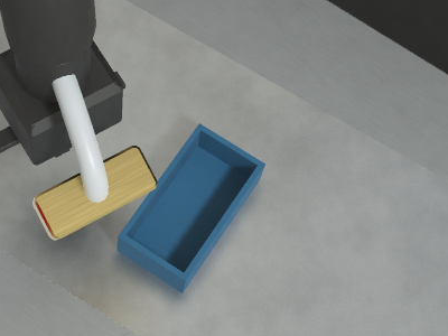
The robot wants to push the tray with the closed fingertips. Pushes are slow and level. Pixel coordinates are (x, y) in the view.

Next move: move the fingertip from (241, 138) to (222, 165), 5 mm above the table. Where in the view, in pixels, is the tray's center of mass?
(190, 209)

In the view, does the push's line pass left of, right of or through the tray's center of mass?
Through it

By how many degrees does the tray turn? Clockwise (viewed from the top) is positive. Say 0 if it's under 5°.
0
